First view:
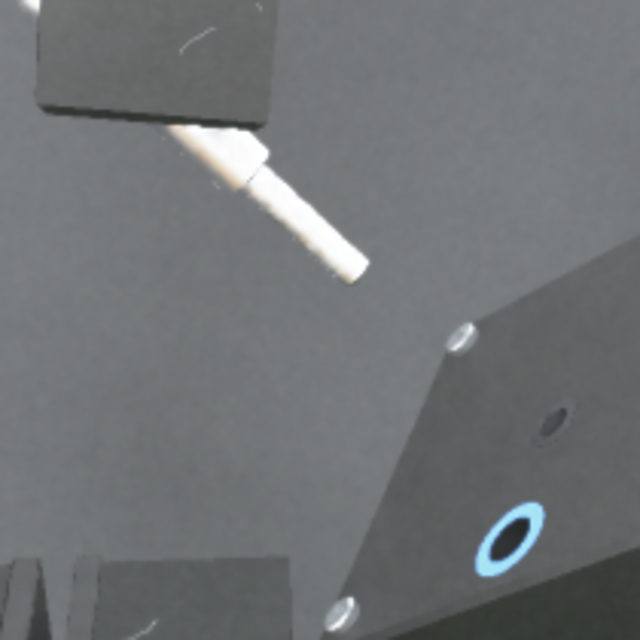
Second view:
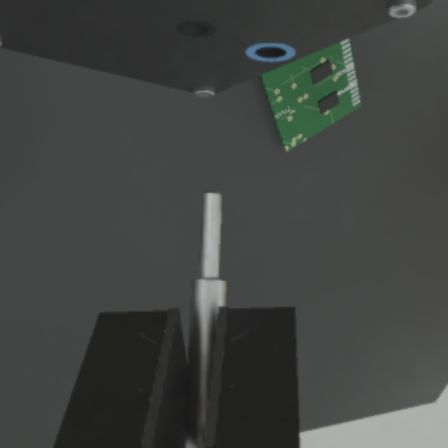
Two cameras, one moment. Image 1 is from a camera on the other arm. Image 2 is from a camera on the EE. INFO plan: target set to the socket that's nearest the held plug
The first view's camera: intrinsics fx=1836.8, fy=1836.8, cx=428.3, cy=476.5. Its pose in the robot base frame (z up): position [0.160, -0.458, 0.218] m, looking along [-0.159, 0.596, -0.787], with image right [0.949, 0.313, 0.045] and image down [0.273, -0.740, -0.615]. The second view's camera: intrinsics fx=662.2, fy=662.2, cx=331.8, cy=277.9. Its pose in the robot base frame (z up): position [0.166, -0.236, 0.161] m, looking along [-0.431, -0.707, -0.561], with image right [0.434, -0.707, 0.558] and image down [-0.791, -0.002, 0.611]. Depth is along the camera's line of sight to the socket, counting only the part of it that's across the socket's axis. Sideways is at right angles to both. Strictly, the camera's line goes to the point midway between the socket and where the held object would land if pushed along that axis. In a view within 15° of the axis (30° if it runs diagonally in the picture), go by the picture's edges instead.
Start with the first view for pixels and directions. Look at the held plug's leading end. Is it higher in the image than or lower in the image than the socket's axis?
lower
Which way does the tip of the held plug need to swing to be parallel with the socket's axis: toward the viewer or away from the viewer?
away
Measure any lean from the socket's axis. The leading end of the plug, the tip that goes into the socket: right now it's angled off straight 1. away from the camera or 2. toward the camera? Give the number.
2
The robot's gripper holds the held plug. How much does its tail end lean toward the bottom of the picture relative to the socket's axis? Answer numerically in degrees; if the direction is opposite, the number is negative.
0
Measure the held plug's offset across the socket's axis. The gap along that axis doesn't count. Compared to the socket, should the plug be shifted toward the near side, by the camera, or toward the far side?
Toward the far side, 1.8 mm.
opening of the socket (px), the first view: (553, 423)
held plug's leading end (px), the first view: (359, 276)
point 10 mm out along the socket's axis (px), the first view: (499, 373)
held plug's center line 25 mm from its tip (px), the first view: (202, 131)
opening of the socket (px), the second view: (196, 29)
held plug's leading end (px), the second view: (211, 191)
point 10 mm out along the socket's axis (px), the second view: (197, 78)
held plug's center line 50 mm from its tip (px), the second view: (202, 440)
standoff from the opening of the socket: 32.4 mm
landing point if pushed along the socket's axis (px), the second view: (208, 34)
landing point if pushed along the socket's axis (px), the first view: (542, 443)
